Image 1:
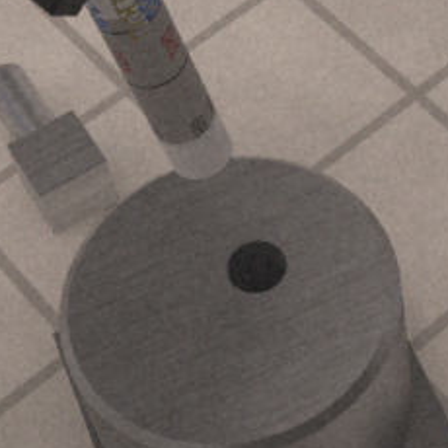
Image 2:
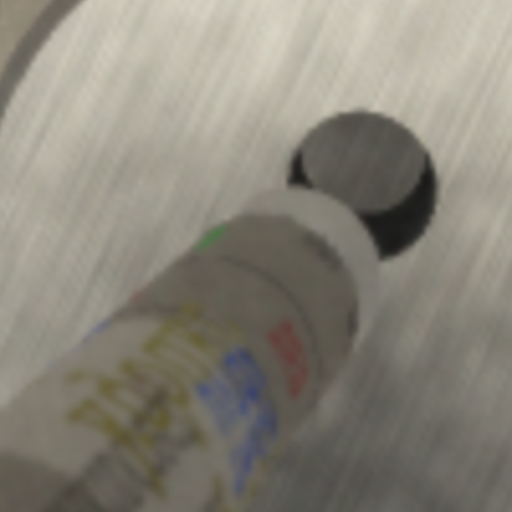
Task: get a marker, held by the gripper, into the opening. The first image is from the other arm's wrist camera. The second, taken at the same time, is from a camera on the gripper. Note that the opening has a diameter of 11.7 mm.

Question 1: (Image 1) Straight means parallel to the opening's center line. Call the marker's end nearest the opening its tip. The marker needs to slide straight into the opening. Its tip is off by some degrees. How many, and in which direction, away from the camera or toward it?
4 degrees, toward the camera.

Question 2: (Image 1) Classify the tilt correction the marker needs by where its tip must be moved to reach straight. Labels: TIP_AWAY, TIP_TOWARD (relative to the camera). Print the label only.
TIP_AWAY

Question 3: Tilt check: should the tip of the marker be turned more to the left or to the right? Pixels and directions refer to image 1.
left

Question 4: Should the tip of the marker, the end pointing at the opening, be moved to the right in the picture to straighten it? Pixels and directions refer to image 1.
No

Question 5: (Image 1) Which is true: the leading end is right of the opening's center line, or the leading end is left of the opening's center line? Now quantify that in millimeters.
Left, 4.7 mm

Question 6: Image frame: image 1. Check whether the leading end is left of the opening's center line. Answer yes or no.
Yes

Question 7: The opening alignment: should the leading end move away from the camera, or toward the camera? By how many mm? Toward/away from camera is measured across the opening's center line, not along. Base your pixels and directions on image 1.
Toward, 1.8 mm

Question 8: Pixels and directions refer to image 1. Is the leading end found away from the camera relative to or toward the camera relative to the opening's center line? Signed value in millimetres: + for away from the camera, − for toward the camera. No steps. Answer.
1.8
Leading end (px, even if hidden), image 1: (203, 156)
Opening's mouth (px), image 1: (256, 266)
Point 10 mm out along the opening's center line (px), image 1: (250, 239)
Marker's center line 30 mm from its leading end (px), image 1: (148, 50)
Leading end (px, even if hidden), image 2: (298, 271)
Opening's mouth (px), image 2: (362, 186)
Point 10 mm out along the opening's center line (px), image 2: (362, 196)
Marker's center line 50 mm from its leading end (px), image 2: (126, 462)
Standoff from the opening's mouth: 37.3 mm
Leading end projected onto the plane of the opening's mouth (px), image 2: (309, 220)
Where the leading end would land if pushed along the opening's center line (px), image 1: (231, 264)

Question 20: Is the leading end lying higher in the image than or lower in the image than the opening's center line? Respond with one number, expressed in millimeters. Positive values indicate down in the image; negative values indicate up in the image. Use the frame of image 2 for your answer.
2.7

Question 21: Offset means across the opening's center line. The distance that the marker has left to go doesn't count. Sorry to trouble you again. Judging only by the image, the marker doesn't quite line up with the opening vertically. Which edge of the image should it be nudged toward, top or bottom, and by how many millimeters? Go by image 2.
Top, 2.7 mm

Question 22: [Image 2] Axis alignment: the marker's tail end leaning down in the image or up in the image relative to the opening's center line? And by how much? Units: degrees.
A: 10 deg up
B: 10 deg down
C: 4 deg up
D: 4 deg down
D

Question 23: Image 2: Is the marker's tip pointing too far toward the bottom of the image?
No

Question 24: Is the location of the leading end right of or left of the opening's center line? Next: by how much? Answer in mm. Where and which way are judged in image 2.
Left, 4.2 mm

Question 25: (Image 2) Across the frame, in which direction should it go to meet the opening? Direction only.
right
